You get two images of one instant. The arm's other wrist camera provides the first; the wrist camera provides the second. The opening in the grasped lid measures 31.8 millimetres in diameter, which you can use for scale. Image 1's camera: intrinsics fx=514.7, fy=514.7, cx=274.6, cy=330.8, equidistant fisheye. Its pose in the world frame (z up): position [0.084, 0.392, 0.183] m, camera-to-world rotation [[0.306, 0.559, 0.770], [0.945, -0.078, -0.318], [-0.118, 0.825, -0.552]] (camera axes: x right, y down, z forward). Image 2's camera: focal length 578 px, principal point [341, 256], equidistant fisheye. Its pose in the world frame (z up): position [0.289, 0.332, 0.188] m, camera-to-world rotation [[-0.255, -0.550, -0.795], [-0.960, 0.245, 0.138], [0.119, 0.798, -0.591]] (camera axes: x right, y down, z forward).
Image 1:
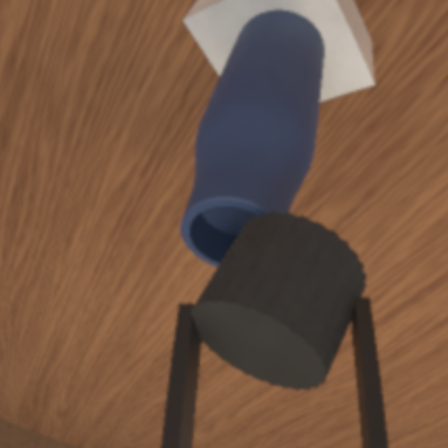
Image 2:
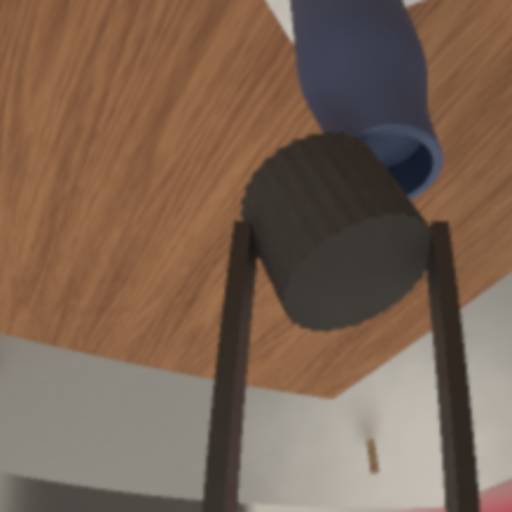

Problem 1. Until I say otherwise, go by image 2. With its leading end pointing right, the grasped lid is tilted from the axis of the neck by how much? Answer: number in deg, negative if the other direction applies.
-18
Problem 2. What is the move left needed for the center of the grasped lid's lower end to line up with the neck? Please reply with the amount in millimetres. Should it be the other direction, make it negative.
-20.4
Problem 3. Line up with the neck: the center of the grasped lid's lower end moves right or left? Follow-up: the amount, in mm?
right, 20.4 mm
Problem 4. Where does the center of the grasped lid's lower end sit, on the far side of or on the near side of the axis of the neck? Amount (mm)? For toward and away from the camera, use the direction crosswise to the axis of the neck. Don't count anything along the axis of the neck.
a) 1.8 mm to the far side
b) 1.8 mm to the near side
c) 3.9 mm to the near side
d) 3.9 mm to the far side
c
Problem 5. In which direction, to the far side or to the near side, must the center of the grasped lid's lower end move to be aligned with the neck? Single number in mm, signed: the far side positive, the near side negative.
3.9
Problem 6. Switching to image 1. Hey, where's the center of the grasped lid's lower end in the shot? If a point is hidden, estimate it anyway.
[302, 262]
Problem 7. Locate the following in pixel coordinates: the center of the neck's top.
[231, 238]
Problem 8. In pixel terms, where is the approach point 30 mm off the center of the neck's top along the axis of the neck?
[211, 323]
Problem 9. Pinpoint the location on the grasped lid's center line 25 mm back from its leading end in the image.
[263, 335]
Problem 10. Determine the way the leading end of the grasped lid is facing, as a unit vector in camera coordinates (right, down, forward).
[0.41, -0.79, 0.45]
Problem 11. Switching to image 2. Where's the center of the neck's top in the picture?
[387, 170]
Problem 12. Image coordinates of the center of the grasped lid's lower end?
[311, 193]
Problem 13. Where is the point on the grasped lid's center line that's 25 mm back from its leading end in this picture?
[353, 263]
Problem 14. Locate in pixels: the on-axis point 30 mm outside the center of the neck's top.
[409, 261]
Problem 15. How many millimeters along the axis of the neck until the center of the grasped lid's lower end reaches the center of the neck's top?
7.0 mm
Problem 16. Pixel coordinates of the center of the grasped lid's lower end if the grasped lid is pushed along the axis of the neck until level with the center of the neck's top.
[309, 173]
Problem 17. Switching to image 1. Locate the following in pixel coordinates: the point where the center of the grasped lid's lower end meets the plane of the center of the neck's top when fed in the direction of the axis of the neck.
[304, 244]
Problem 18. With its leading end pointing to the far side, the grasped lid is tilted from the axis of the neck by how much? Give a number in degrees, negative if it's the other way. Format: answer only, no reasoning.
-6
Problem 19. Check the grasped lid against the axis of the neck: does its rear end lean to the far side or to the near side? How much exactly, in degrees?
far side, 6 degrees
